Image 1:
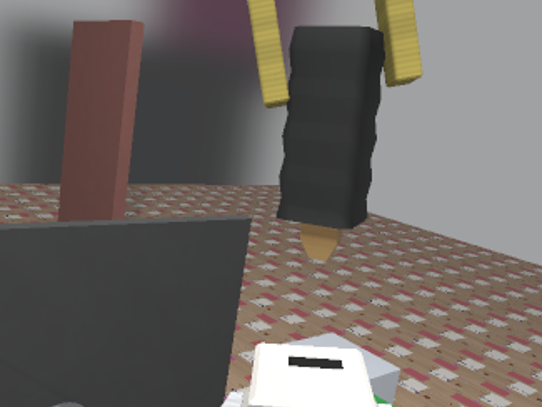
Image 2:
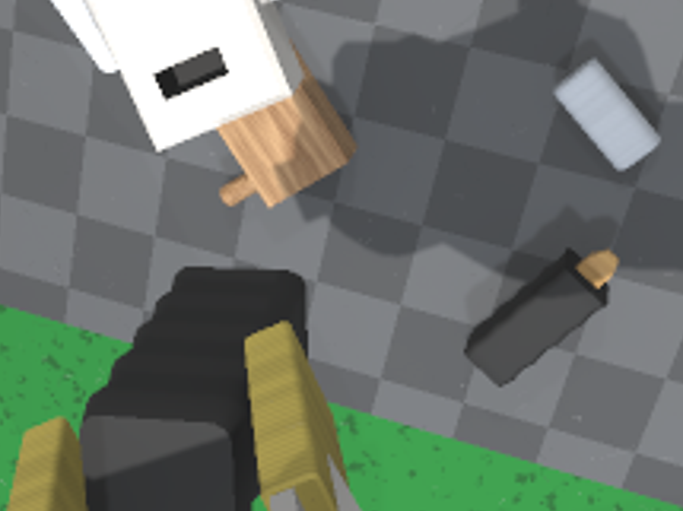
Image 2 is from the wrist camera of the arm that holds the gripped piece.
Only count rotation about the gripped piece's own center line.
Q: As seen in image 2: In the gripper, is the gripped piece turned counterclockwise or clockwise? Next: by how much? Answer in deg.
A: clockwise, 23°
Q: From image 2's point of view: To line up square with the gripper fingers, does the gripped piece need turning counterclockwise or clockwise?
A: counterclockwise
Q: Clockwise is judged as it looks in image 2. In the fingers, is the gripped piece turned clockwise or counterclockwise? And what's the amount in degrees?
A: clockwise, 23°
